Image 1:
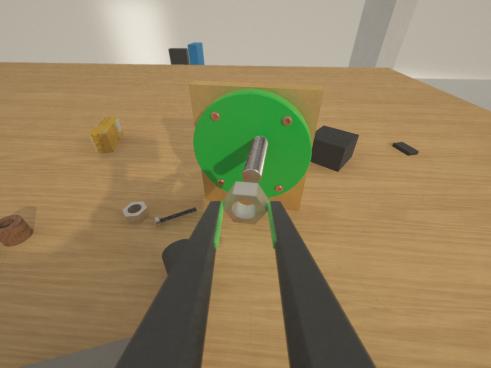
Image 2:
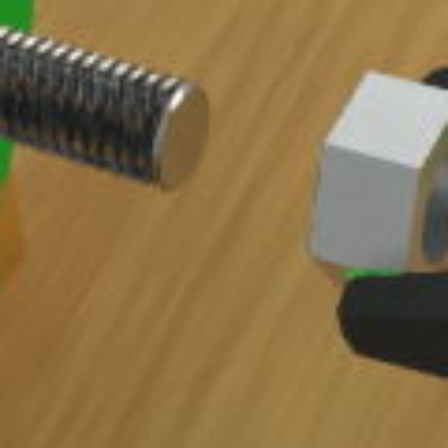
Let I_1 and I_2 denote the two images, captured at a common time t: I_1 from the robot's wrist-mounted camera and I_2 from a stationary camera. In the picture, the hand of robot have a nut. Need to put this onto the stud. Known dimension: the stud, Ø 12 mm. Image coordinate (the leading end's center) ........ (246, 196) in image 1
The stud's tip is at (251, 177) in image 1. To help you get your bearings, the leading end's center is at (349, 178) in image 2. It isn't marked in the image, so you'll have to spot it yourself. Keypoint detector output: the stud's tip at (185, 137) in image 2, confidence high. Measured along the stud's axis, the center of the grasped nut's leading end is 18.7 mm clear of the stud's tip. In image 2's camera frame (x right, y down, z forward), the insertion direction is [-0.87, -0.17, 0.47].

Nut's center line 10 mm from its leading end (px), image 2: (443, 204)
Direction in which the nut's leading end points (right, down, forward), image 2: [-0.88, -0.15, 0.44]
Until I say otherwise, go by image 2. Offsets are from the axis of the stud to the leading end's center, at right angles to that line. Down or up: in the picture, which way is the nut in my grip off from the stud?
up
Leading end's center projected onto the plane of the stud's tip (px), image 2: (186, 128)
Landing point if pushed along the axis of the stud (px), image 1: (252, 176)
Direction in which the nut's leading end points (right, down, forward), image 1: [0.14, -0.60, 0.79]
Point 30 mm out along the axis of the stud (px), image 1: (242, 212)
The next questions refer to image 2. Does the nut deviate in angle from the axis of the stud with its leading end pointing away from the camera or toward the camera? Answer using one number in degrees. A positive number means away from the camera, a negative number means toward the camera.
-1
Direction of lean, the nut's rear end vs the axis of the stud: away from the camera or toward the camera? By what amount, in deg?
Away, 1 degree
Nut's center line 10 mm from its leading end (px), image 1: (244, 209)
